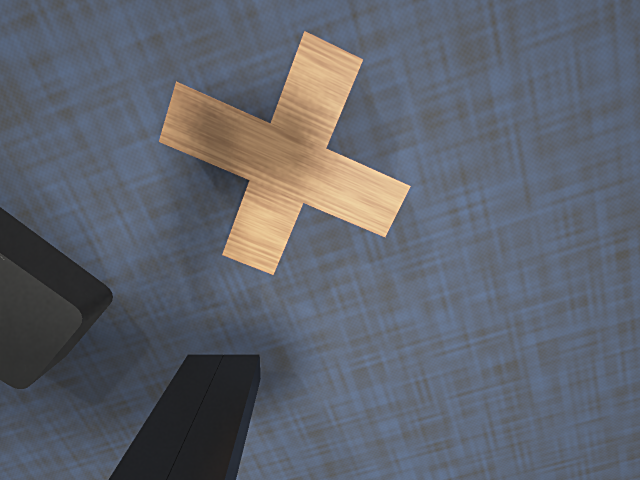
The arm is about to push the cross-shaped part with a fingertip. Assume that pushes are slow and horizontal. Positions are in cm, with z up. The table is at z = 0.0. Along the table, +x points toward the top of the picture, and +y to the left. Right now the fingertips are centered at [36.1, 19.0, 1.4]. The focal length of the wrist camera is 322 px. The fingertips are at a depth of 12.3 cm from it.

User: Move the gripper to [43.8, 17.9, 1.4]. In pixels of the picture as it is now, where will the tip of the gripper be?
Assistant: [243, 157]

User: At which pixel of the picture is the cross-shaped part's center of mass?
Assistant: [289, 163]

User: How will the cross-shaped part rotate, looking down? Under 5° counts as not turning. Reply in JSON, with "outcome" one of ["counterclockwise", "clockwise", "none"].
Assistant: {"outcome": "clockwise"}

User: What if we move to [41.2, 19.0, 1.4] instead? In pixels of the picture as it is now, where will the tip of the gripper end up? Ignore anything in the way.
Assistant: [214, 236]

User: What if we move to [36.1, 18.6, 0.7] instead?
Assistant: [240, 353]
